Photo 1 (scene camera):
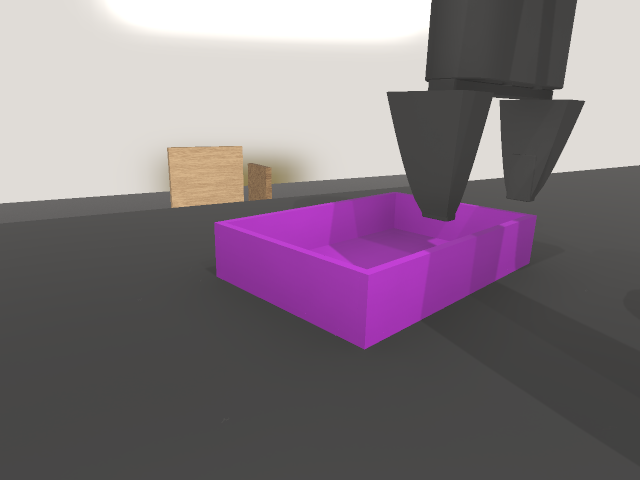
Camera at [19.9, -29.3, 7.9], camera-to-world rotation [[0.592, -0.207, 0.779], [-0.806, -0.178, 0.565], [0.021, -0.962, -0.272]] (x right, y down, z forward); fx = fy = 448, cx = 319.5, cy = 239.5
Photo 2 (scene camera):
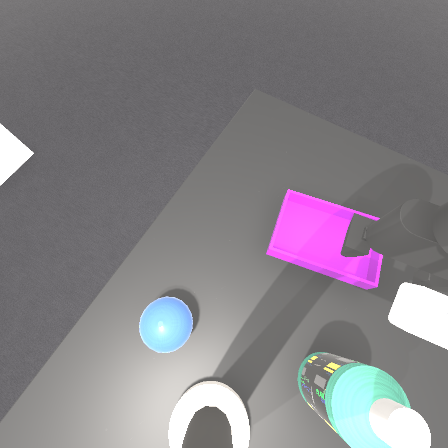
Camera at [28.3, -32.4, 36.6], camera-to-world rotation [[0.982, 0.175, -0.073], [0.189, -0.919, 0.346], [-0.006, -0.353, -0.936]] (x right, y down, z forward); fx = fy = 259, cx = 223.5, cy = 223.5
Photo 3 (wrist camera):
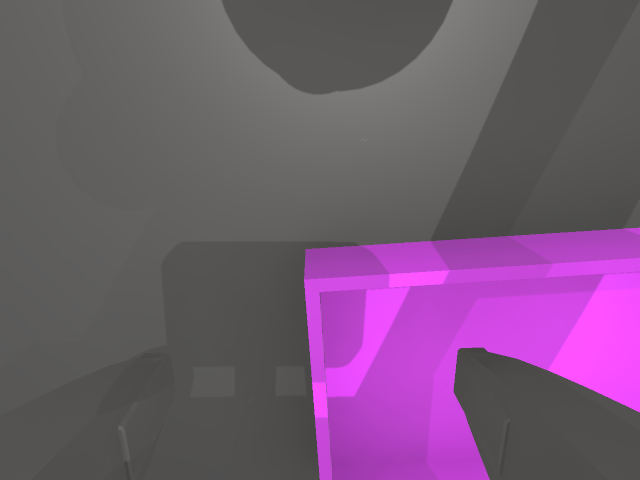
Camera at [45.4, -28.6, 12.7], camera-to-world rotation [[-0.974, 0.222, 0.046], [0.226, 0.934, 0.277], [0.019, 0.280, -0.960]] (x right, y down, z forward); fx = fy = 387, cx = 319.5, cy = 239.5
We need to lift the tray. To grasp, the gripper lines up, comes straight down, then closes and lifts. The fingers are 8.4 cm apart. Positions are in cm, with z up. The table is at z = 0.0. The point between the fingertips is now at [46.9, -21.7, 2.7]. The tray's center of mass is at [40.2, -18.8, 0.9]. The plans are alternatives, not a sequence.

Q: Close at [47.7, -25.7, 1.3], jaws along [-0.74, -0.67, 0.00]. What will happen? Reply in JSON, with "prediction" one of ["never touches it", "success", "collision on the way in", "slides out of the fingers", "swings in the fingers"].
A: {"prediction": "never touches it"}

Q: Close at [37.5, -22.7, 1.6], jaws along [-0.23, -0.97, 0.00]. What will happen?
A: It's held firmly, and lifts cleanly.

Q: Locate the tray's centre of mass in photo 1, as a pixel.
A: [384, 253]

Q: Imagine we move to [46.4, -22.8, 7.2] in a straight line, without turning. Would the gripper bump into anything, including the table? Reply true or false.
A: false

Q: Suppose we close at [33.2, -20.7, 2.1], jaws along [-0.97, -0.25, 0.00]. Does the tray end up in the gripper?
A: Yes.

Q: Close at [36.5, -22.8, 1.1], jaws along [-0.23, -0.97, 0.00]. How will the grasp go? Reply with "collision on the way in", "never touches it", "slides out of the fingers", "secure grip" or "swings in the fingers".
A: secure grip

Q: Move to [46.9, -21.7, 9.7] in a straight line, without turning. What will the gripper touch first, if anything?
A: Nothing

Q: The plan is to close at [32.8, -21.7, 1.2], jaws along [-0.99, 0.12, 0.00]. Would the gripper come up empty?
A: Yes.

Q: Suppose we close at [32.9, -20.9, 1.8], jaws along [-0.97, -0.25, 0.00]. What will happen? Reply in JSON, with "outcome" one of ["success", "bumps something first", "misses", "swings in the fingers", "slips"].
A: {"outcome": "success"}

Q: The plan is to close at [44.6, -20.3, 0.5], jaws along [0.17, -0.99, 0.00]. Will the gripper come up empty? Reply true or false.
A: true
